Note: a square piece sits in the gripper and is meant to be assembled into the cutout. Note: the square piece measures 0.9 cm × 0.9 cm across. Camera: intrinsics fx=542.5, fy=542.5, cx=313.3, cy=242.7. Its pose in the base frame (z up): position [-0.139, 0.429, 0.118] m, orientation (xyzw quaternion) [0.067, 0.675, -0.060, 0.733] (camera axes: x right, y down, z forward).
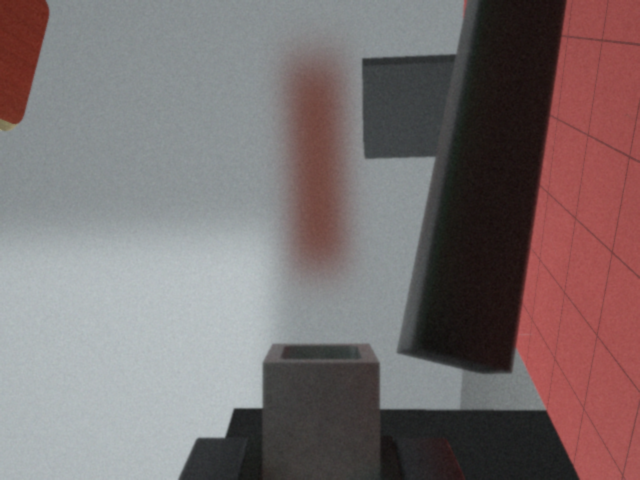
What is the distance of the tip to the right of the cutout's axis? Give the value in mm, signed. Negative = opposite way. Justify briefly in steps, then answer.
Tip at [449, 362], cutout at [320, 352]
Gap along the axis ≈ 2.1 mm
Pushed straight in, it lands at [449, 384]
Its miss has a component of 126.2 px right
Scale that way ≈ 9.2 px/mm
Offset = 126.2 / 9.2 = 13.7 mm
Answer: 13.7
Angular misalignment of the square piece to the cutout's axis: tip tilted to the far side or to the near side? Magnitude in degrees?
14° to the near side
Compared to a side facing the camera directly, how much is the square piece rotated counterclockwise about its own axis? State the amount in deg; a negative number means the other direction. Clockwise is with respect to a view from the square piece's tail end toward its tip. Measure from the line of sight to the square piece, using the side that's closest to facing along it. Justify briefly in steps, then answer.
Across its tip, its midline runs from [402, 350] to [496, 373]
Square to the camera, that would run from [402, 351] to [499, 373]
So it's rolled about 14° counterclockwise
Answer: 14
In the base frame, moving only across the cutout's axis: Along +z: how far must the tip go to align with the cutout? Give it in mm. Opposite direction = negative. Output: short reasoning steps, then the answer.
Move right ≈ -13.7 mm, along [-0.03, 0.02, -1.00]
Move to the far side ≈ 15.6 mm, along [0.99, -0.16, -0.03]
z: -13.7 × -1.0 + 15.6 × -0.03 = 13.2 mm
Answer: 13.2
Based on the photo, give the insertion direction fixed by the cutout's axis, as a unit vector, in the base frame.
[0.16, 0.99, 0.01]
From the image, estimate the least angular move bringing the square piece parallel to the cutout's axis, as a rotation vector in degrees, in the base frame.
[-13, 2, -14]
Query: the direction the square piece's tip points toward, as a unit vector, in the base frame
[-0.09, 0.97, 0.23]
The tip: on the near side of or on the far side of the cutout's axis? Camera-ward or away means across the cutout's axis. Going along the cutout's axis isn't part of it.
Near side
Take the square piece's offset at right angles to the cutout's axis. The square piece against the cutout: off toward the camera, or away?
toward the camera
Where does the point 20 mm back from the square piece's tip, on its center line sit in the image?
[483, 168]
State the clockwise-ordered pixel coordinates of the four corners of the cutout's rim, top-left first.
[284, 345], [357, 345], [362, 359], [279, 359]
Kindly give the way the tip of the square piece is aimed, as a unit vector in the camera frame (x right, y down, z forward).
[-0.23, 0.94, -0.24]
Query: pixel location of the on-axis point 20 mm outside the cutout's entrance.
[320, 192]
